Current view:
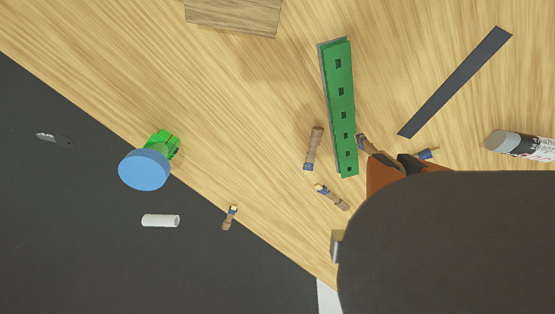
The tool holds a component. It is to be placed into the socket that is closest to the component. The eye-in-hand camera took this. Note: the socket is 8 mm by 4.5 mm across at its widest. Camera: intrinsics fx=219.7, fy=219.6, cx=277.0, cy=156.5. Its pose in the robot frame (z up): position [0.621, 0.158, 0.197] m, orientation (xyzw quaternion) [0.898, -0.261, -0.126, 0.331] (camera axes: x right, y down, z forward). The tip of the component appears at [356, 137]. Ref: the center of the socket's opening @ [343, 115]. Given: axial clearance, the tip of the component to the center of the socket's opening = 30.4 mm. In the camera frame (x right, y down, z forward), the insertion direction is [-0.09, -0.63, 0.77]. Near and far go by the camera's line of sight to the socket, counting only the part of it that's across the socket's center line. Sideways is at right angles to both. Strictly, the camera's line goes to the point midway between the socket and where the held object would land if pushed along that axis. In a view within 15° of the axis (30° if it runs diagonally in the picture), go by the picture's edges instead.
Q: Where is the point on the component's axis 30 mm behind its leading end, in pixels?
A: [370, 149]
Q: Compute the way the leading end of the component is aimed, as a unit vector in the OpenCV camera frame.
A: [-0.01, -0.37, 0.93]
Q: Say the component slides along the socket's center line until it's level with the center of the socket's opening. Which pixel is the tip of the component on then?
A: [344, 119]
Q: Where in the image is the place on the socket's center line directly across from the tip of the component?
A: [355, 132]
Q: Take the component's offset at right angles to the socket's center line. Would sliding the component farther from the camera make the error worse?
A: Yes
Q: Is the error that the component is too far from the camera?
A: Yes
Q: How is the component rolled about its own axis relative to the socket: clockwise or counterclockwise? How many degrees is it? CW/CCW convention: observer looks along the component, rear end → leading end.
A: Unclear from this view: somewhere between 15.0° clockwise and 22.0° counterclockwise. I'd look again from closer, or from another side.
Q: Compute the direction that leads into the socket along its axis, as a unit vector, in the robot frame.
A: [-0.15, 0.05, -0.99]
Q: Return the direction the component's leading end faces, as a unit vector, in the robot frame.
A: [-0.23, -0.24, -0.94]
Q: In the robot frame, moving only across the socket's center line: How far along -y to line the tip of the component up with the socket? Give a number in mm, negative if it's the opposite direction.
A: -5
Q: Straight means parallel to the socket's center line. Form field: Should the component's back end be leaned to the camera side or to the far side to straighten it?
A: The back end should be leaned 16.4° to the far side.
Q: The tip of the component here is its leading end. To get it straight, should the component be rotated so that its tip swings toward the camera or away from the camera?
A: Toward the camera
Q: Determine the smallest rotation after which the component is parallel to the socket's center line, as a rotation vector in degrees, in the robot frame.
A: [17, -5, -3]
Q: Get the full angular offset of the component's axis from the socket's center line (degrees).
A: 17.6°
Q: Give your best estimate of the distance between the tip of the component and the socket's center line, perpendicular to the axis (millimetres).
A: 5 mm
